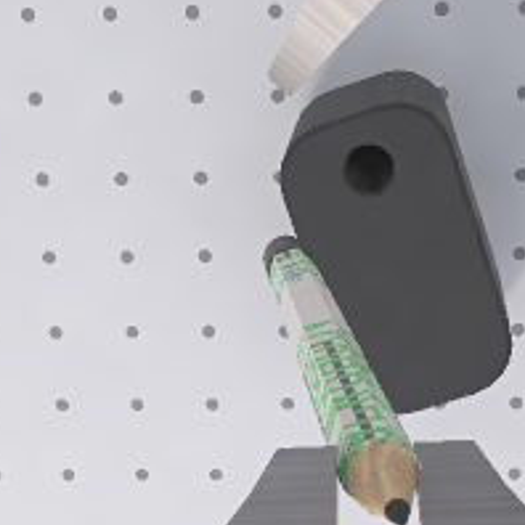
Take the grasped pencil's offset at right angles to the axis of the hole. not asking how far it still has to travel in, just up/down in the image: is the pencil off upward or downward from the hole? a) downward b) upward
a

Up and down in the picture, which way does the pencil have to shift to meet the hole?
Up

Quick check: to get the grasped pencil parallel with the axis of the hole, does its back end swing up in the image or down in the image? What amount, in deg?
down, 5°

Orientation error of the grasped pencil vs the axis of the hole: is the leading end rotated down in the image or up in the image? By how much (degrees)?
down, 5°

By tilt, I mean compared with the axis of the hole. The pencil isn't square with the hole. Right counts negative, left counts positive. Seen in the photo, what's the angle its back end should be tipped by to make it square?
8°

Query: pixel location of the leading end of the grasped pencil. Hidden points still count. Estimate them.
(285, 257)

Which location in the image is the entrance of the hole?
(369, 169)

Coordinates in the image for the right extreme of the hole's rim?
(394, 169)

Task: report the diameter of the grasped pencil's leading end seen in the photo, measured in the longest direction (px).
35 px

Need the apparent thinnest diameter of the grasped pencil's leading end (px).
34 px

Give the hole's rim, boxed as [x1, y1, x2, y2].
[345, 144, 394, 193]

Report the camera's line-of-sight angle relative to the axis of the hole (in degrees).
11°

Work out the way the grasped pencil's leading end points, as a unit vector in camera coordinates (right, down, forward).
[-0.10, -0.29, 0.95]

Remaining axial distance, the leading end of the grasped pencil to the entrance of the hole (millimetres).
Unclear when looking along the axis: probably 4 to 36 mm. A look from the side would settle it.

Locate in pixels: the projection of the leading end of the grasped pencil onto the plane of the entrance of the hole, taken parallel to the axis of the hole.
(293, 231)

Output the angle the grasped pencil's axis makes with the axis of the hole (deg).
10°
